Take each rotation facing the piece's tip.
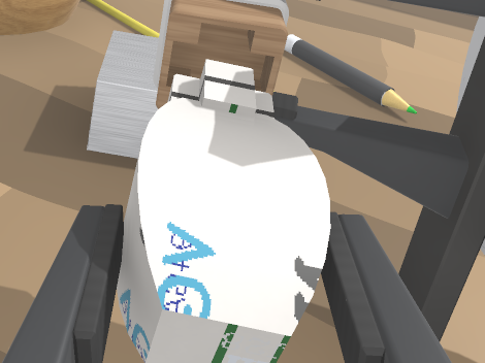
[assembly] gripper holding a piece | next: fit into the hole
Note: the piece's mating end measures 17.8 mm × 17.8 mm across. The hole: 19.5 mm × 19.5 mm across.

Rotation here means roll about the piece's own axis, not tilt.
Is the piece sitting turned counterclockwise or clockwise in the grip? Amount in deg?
Counterclockwise, 12°
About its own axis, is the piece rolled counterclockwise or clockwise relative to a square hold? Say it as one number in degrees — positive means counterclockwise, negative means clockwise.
12
